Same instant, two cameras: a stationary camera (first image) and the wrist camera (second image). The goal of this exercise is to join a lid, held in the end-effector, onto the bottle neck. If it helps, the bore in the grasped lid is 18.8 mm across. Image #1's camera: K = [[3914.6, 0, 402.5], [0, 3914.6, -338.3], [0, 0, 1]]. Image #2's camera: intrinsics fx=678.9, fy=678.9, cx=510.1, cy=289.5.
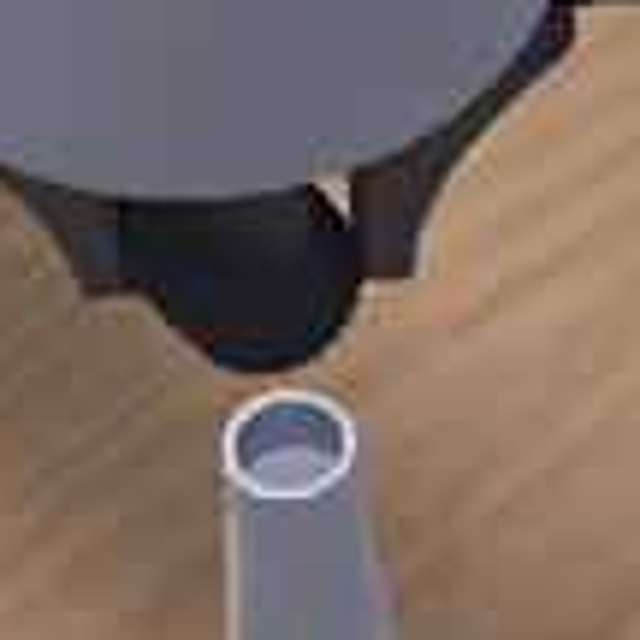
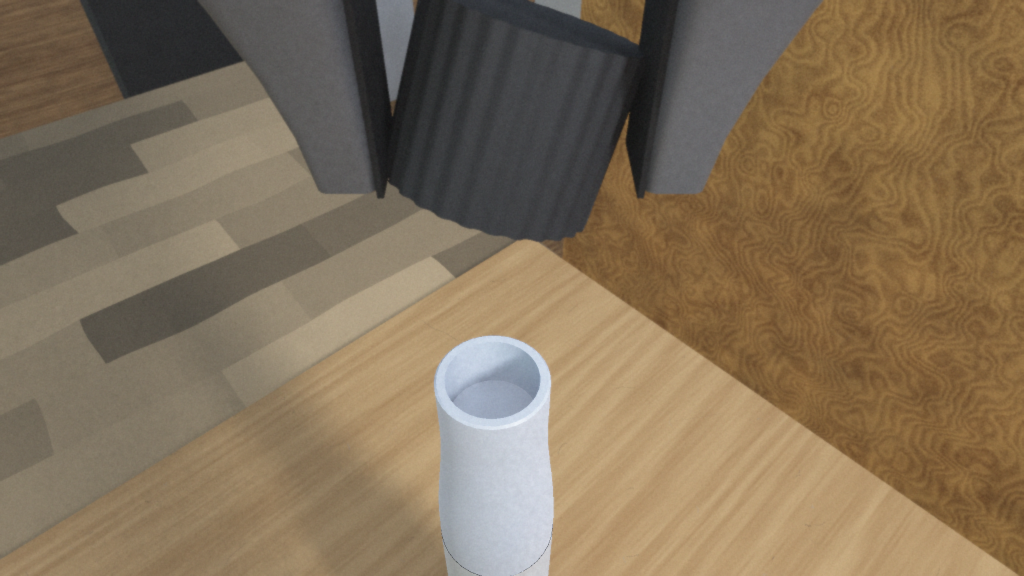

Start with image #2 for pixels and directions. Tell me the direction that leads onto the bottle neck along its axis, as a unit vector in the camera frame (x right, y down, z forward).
[0.00, 0.70, 0.71]

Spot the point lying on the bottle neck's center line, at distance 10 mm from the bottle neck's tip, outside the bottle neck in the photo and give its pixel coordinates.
(491, 335)

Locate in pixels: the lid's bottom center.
(486, 189)

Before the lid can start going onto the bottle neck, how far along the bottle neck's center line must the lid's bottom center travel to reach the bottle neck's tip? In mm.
34 mm

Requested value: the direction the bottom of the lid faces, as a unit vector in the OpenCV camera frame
[-0.29, 0.84, 0.47]

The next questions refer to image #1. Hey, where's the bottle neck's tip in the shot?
(289, 444)

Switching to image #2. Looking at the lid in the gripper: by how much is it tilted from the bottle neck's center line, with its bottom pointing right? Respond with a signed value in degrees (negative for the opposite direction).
-17

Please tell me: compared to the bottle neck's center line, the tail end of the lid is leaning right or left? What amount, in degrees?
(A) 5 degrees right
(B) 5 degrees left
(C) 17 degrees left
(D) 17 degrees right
D

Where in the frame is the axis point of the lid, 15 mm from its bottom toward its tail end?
(525, 61)

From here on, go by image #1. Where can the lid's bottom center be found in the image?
(271, 282)

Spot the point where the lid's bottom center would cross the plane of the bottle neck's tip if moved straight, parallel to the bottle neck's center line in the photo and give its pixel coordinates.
(289, 451)

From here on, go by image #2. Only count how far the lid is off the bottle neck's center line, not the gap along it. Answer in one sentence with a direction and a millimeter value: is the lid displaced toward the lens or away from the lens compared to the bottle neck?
It is displaced 1 mm away from the lens.

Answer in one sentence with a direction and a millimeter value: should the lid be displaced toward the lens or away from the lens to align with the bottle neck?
It should be displaced 1 mm toward the lens.

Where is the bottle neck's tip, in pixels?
(492, 378)

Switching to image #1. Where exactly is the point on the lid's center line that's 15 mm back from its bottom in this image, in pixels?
(228, 238)

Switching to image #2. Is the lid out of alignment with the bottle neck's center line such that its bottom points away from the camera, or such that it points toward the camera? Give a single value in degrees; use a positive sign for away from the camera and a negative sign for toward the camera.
-15

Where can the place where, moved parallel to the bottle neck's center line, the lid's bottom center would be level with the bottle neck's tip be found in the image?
(492, 372)
